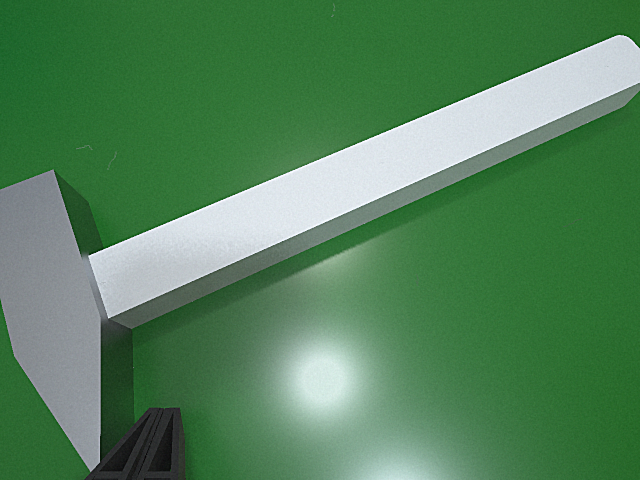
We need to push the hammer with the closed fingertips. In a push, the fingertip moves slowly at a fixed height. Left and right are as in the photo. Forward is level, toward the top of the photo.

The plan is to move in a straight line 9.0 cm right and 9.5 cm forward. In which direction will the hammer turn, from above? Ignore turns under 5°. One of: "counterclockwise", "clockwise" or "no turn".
counterclockwise

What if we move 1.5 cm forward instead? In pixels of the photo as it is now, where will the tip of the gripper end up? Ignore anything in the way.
(174, 362)

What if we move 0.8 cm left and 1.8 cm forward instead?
(147, 352)
